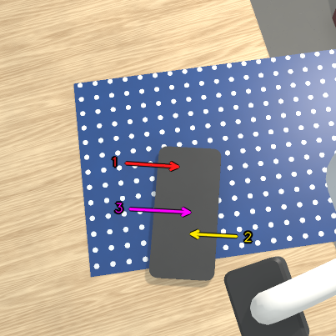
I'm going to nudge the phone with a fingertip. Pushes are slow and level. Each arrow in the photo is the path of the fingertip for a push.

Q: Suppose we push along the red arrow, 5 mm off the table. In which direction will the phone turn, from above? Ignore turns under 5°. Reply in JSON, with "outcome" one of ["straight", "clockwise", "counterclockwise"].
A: {"outcome": "clockwise"}

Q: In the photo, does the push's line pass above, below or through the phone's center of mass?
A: Above it

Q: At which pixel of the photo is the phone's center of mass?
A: [186, 212]

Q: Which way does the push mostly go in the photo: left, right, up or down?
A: right

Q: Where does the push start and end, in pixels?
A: From [126, 163] to [177, 166]
